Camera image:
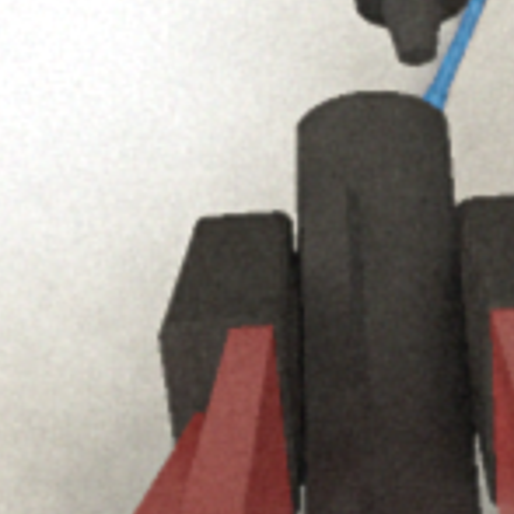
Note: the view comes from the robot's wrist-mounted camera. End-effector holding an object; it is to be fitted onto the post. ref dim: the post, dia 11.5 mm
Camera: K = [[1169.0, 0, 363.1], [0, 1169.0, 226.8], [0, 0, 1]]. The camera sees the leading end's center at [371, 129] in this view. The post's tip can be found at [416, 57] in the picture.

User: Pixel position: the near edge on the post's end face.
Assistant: [416, 47]
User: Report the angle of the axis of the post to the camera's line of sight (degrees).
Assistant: 62°
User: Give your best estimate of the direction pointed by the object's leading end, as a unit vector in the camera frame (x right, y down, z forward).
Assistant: [-0.04, -0.90, 0.42]
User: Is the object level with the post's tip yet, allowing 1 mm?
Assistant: Yes
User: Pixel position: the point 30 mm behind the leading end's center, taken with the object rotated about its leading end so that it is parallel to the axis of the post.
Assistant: [393, 434]
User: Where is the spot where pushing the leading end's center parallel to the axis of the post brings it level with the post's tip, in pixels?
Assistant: [371, 121]
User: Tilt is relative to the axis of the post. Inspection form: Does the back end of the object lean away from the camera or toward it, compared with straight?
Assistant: The back end leans 5° toward the camera.
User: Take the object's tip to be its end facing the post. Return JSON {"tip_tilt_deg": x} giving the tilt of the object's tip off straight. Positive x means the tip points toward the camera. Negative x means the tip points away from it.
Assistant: {"tip_tilt_deg": -5}
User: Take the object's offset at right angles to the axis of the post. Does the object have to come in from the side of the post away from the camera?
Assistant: Yes
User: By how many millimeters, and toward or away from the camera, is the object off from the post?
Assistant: 13 mm away from the camera.
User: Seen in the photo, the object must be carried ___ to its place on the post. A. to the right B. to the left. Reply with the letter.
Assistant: A
